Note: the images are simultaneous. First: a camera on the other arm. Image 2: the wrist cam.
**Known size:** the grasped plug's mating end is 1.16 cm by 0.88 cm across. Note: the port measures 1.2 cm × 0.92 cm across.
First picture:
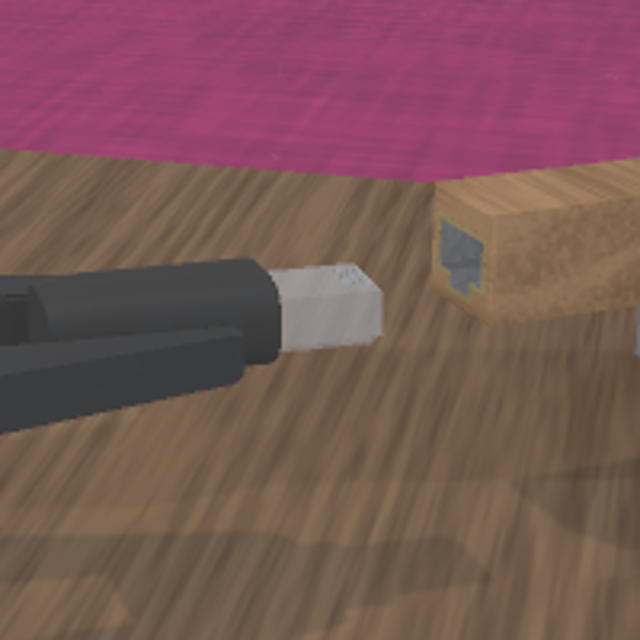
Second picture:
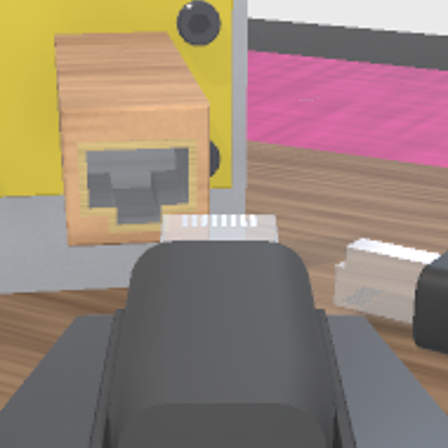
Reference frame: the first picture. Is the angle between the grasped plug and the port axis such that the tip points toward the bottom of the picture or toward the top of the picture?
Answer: down
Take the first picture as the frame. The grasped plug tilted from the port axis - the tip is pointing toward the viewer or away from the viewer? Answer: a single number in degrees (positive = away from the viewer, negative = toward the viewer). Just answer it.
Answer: -7
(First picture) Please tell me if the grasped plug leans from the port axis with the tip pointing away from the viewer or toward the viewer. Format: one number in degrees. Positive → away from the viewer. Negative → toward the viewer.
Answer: -7
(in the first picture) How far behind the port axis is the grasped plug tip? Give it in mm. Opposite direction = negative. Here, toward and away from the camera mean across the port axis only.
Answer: -5.7
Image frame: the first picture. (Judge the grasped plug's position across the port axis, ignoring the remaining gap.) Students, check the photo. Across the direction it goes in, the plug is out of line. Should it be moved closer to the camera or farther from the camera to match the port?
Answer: Farther
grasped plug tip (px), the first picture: (368, 299)
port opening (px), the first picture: (460, 253)
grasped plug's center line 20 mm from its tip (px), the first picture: (229, 312)
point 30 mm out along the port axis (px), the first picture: (272, 279)
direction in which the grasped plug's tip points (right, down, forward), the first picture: [0.95, -0.08, 0.30]
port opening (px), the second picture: (138, 177)
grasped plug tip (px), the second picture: (218, 243)
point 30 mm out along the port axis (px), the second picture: (162, 265)
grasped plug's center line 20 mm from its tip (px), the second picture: (219, 319)
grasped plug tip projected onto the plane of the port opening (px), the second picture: (197, 192)
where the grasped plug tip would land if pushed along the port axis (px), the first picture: (484, 282)
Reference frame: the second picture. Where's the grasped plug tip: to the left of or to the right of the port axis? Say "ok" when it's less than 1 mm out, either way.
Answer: right
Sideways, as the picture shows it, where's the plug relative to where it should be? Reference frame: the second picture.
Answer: Too far right
